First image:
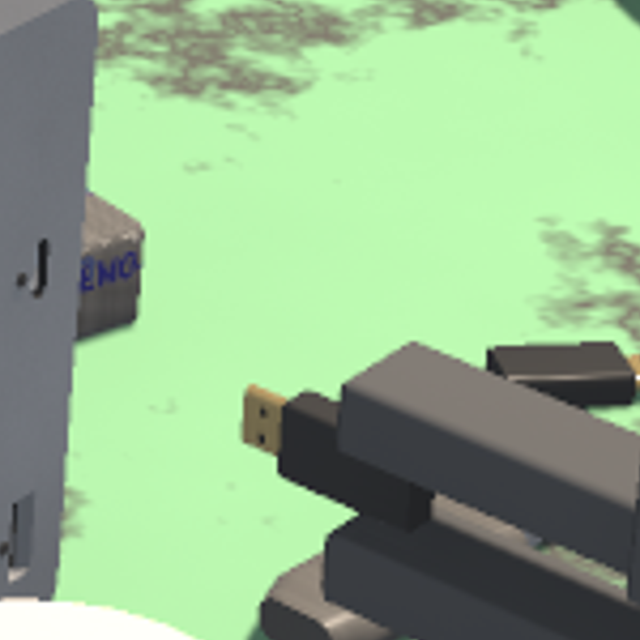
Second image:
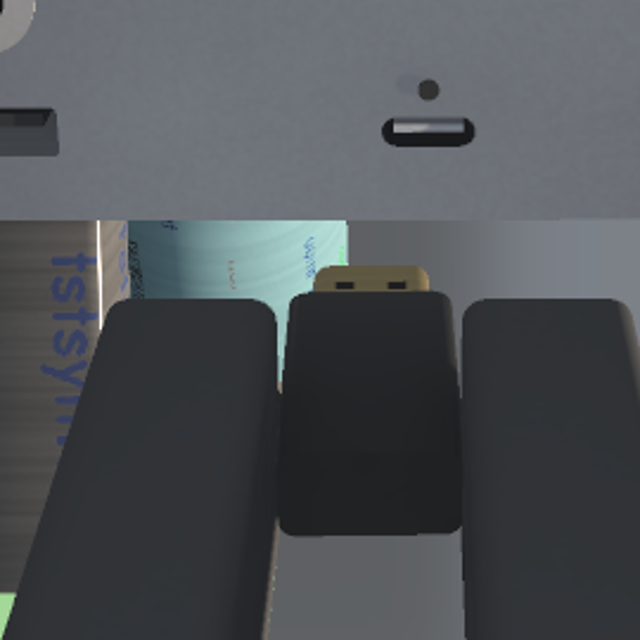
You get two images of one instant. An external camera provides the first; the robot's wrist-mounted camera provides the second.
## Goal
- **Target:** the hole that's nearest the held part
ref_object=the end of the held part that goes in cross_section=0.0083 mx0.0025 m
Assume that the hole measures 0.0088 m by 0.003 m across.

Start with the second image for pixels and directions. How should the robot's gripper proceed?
Move the held part 5 mm right and 5 mm farther from the camera. Then guide it straight in.

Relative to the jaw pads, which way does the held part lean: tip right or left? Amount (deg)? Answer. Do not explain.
1° left
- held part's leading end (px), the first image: x=247, y=412
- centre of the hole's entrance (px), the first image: x=40, y=268
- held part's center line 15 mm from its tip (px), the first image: x=344, y=455
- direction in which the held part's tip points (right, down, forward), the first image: [-0.71, -0.26, 0.66]
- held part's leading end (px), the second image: x=371, y=279
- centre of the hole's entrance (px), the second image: x=428, y=131
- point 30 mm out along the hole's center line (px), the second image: x=433, y=289
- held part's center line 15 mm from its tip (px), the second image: x=370, y=387
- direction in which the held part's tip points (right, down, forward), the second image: [-0.02, -0.35, 0.94]
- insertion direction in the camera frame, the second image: [0.00, -0.37, 0.93]
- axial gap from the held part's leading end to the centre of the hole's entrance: 37 mm
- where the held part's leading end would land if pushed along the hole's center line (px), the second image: x=378, y=84
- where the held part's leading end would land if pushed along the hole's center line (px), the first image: x=16, y=312

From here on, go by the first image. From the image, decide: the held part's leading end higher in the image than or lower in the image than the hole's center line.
lower
